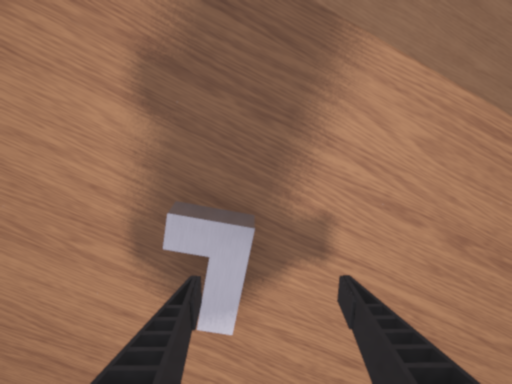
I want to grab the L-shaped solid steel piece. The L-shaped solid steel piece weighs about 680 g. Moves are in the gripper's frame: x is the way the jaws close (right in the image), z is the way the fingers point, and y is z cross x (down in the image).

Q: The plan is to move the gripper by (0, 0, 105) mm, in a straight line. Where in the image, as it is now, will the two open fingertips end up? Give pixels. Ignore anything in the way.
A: (220, 213) and (304, 213)

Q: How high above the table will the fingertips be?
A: -11 mm

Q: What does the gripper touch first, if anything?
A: The L-shaped solid steel piece

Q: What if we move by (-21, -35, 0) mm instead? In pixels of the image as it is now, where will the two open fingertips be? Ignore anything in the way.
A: (151, 221) and (298, 221)

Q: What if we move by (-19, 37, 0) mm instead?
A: (167, 351) and (295, 350)
